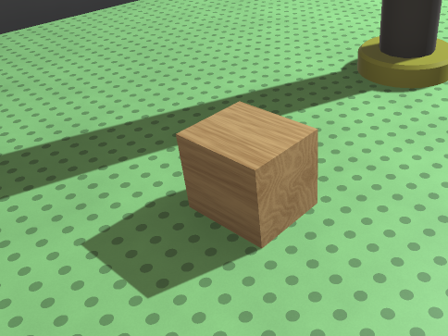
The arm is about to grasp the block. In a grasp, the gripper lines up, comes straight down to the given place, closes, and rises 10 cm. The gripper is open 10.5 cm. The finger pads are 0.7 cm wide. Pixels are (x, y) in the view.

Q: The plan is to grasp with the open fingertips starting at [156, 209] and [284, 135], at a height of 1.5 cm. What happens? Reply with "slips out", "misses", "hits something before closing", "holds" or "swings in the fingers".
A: holds
